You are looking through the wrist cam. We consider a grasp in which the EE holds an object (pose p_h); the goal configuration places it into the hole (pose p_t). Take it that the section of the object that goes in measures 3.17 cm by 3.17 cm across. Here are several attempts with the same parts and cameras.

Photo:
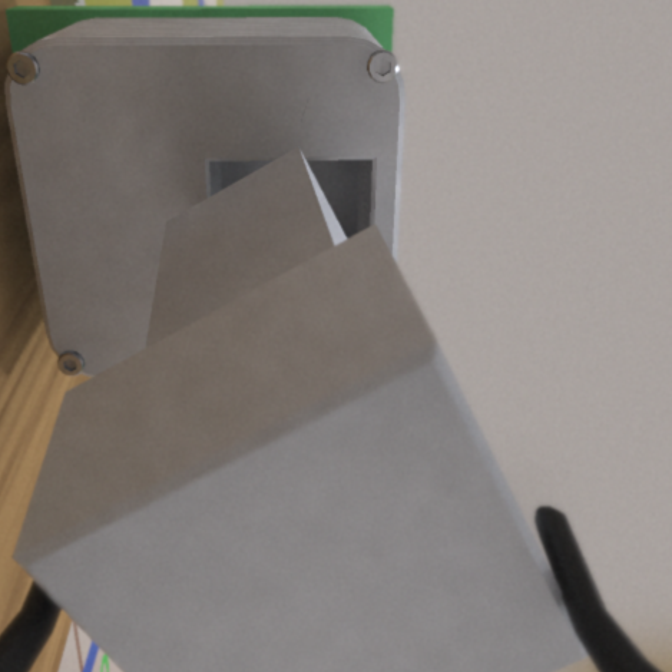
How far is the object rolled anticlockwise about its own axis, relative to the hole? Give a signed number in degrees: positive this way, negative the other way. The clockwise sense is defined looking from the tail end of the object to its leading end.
28
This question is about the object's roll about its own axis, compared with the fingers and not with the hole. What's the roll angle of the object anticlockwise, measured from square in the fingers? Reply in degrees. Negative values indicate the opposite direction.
28
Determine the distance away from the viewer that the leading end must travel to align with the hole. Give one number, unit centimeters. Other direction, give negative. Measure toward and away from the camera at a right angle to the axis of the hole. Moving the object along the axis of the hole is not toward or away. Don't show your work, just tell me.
0.23
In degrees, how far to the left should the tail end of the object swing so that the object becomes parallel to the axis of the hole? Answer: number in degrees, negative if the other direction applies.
4

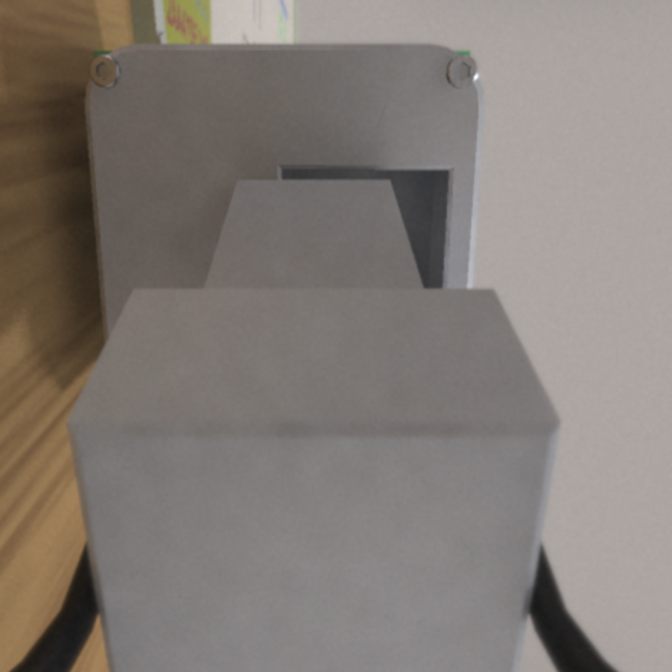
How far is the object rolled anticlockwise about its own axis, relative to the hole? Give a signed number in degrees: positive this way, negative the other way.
0
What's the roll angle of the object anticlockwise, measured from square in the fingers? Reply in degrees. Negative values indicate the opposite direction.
0
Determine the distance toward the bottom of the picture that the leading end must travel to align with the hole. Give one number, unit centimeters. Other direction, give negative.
0.09
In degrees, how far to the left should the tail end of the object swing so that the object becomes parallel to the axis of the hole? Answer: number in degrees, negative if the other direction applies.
2

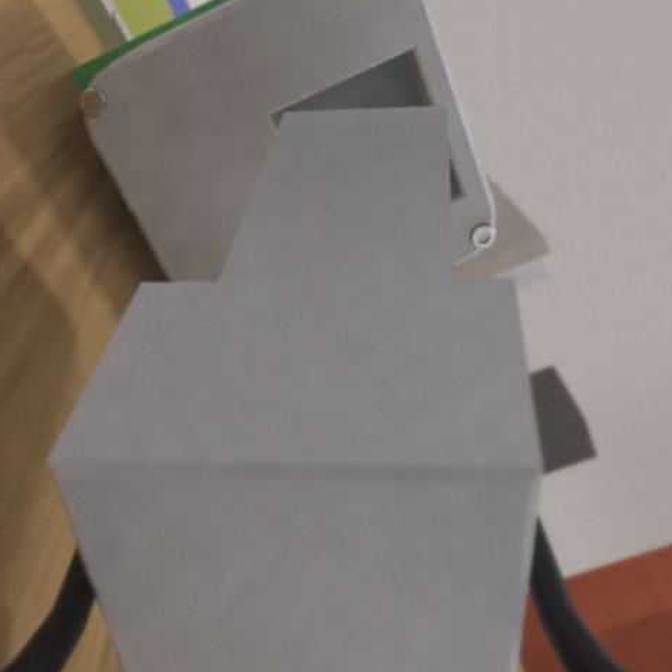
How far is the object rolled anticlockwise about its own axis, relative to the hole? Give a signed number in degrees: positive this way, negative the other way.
-20
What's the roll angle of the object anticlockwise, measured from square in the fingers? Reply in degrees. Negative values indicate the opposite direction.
4
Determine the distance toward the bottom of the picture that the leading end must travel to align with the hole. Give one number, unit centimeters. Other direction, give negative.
0.15
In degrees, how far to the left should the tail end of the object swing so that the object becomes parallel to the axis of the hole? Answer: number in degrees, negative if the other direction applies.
-6
